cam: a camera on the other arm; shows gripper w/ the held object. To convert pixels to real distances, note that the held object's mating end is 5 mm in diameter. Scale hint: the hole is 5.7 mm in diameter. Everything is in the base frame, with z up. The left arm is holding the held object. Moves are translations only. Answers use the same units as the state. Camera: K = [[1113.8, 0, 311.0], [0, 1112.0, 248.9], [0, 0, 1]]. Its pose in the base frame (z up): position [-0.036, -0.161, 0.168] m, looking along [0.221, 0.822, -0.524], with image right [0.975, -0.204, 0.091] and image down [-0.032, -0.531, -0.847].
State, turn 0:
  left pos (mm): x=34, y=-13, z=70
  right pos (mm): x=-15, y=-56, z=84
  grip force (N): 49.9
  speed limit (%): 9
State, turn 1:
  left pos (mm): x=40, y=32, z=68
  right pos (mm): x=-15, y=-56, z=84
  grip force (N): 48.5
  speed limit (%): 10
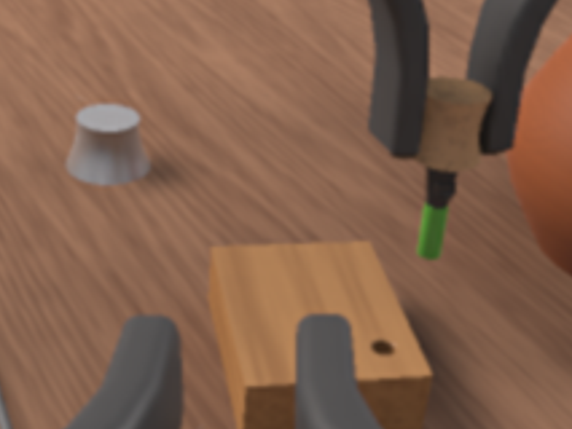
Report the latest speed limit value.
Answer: 10%

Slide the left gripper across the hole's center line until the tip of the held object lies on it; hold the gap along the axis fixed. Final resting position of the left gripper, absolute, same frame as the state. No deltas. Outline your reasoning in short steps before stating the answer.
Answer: Now at x=40, y=32, z=68
Move by x=-5, y=5, z=0
x: 40 - 5 = 35
y: 32 + 5 = 37
z: 68 + 0 = 68
So: x=35, y=37, z=68

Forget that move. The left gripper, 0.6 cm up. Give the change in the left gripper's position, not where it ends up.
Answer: x=0, y=0, z=6

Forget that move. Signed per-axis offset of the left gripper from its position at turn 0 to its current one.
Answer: x=6, y=45, z=-2

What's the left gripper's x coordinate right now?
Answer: 40
